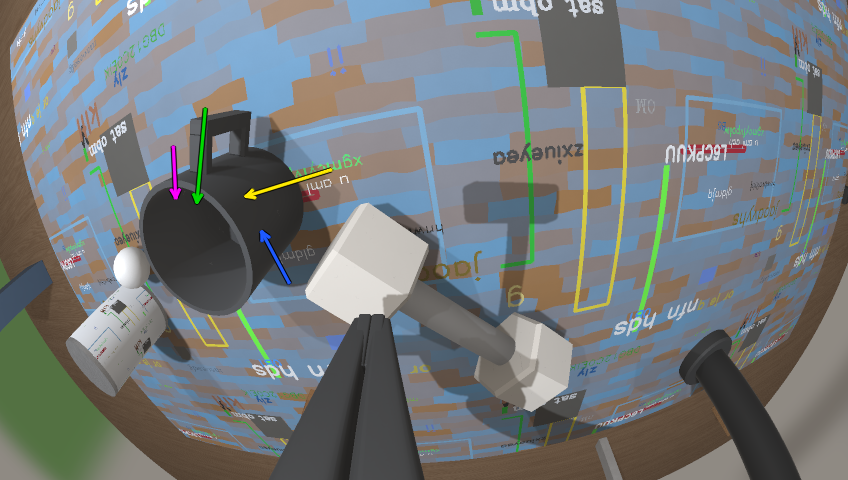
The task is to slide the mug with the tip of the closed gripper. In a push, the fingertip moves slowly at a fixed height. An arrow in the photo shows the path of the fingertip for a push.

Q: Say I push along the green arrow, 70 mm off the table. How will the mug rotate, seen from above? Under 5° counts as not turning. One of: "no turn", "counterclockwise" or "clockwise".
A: no turn

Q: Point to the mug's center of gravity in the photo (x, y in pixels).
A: (229, 211)
